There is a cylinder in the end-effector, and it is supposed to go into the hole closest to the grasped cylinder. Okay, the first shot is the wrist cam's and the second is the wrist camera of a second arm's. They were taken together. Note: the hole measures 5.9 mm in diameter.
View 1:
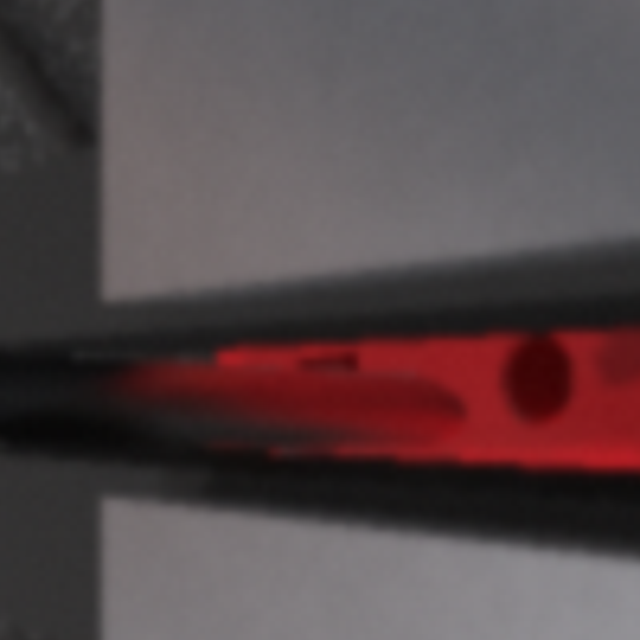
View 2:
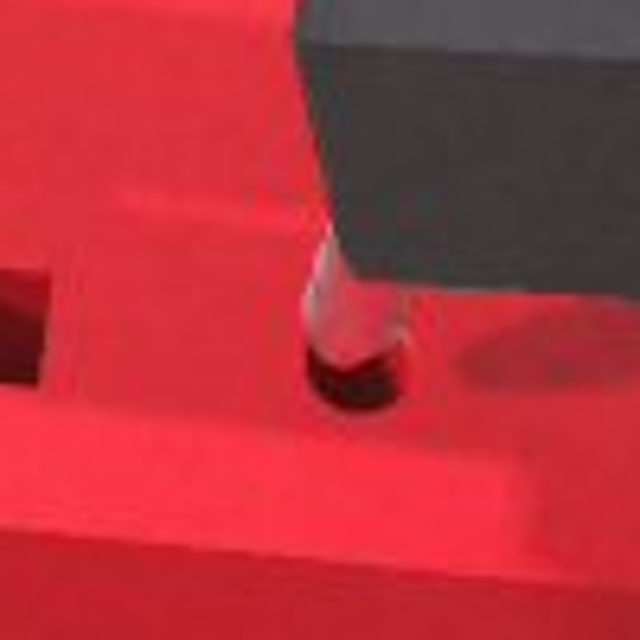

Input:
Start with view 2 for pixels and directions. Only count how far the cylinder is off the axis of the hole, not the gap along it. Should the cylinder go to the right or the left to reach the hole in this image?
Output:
The right

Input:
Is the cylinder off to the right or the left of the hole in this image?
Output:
The left

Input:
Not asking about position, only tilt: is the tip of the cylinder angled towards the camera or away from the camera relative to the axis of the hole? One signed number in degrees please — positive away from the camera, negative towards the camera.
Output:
-1

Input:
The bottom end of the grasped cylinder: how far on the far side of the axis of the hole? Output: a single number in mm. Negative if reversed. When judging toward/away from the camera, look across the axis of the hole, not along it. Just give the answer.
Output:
-2.5

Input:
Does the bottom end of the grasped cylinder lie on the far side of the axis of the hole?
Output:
no

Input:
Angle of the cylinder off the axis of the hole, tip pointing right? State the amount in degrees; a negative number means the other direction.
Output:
-5
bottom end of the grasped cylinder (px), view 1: x=447, y=413
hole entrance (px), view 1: x=536, y=378
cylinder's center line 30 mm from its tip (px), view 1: x=93, y=401
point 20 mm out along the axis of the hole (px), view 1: x=295, y=373
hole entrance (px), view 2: x=359, y=362
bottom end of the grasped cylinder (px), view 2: x=341, y=341
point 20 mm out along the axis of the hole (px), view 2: x=395, y=172
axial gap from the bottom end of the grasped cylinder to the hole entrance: 6.4 mm
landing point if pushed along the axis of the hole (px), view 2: x=331, y=397
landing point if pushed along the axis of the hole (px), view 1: x=522, y=414
